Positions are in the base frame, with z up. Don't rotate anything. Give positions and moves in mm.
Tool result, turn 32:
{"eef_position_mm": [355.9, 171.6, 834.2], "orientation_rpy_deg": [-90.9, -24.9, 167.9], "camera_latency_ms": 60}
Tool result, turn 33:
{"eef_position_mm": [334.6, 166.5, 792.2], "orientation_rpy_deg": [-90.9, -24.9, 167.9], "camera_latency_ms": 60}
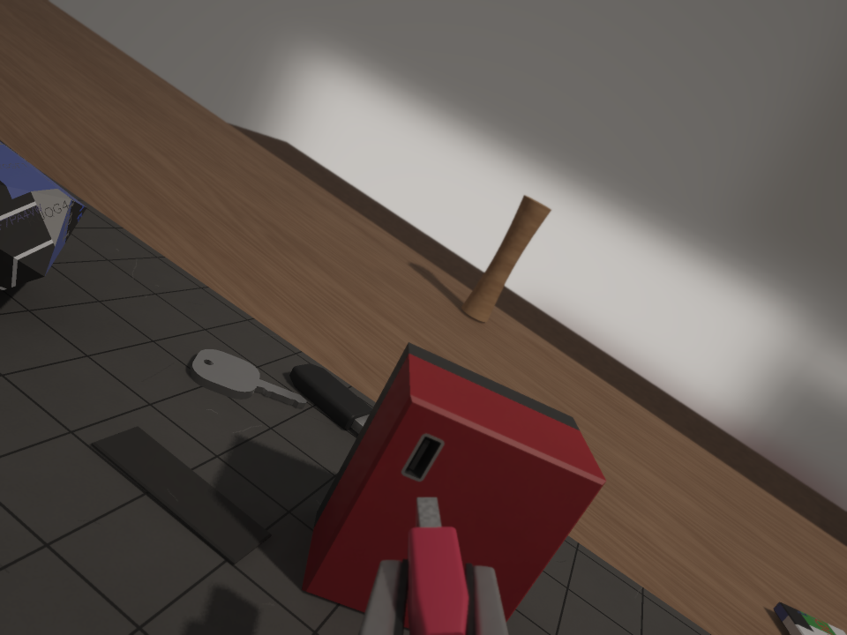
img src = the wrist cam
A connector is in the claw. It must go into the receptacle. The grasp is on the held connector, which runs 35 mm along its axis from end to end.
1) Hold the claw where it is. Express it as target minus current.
[0.0, 0.0, 0.0]
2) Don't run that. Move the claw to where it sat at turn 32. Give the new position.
[355.9, 171.6, 834.2]
